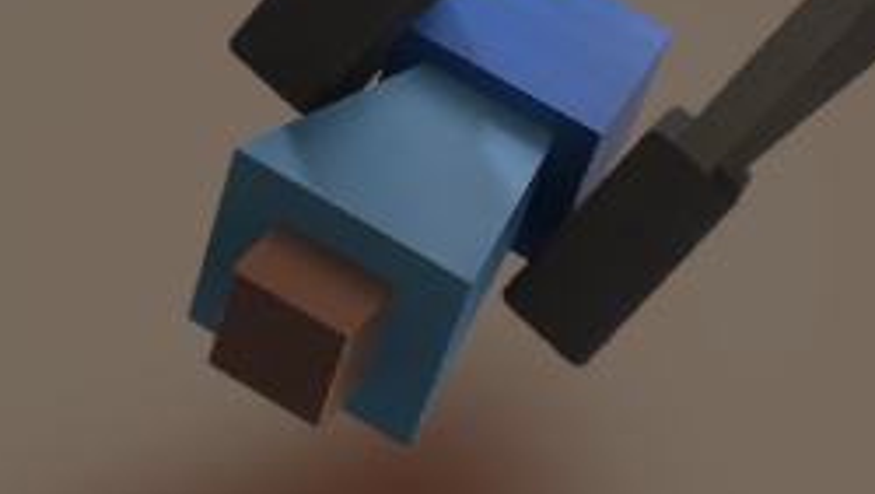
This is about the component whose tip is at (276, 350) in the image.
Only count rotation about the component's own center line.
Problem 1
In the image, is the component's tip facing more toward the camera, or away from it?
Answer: Toward

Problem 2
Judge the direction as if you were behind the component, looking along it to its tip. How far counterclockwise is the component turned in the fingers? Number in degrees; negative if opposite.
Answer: -15

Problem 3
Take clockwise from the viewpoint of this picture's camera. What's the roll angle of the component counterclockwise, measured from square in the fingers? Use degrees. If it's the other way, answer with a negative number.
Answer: 15
